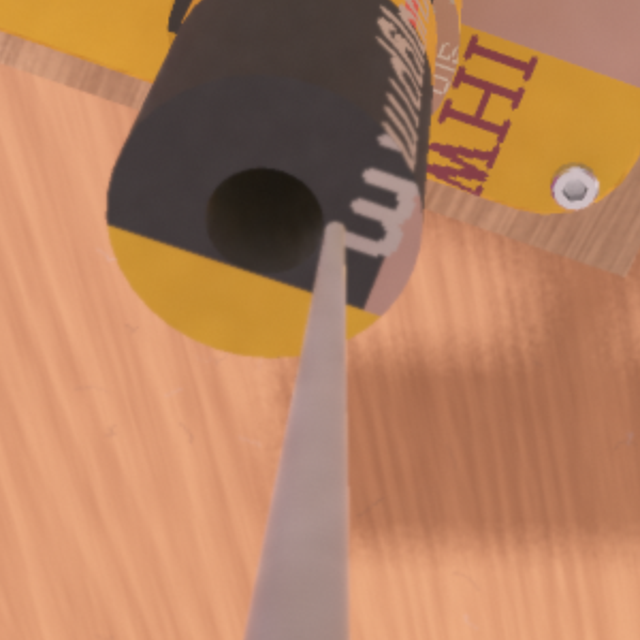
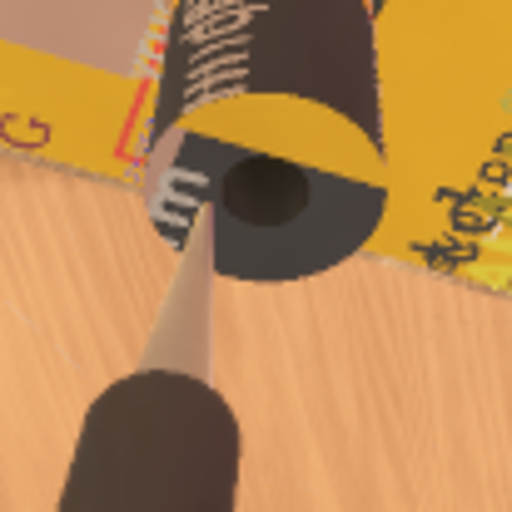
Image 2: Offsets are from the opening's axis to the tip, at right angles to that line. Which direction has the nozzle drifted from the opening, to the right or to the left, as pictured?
It has drifted to the left.
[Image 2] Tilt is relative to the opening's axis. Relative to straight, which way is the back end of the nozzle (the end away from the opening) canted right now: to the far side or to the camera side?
Camera side
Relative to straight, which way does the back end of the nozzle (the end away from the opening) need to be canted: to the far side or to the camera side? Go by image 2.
Far side
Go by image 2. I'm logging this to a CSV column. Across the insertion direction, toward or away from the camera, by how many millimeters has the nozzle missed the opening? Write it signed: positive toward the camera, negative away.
-0.8
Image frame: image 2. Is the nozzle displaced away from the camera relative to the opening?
Yes
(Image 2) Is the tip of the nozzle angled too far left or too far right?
Too far right
